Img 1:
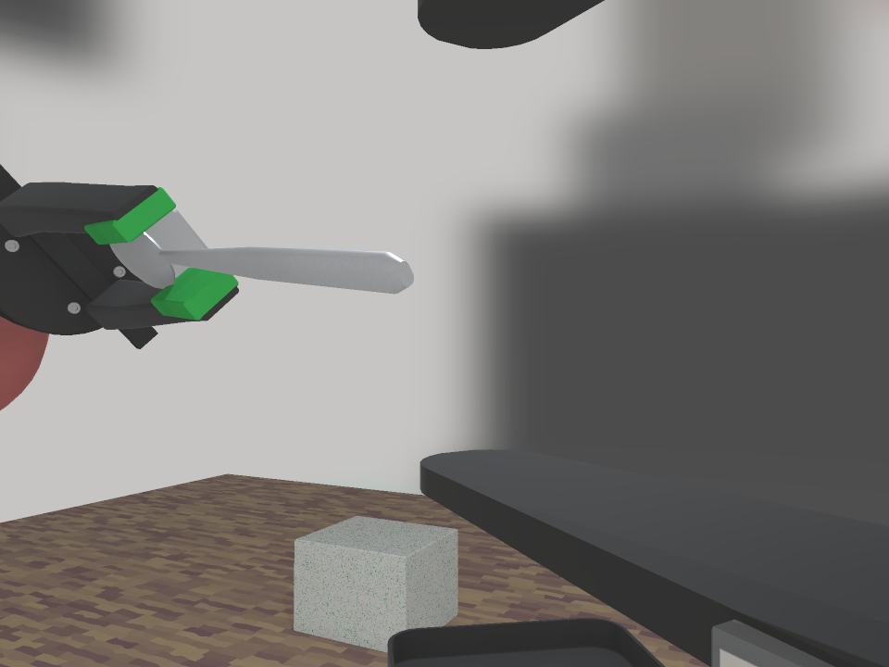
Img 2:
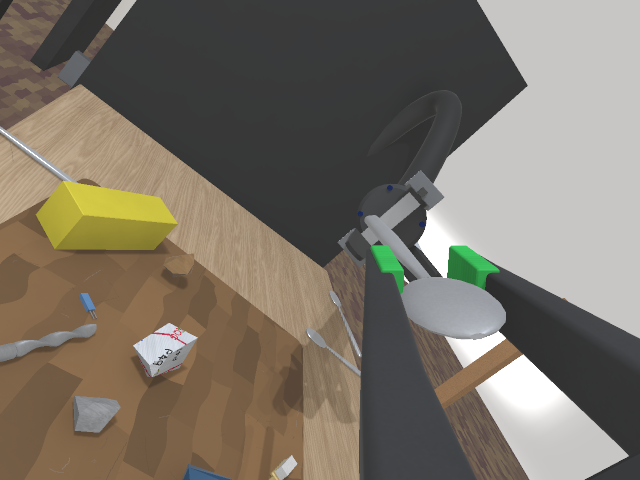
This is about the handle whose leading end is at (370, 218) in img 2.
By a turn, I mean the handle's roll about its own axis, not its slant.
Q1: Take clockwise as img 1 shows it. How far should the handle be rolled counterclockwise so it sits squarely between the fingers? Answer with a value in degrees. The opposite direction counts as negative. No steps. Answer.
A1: 6

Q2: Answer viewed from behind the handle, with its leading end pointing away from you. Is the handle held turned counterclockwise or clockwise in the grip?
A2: Counterclockwise
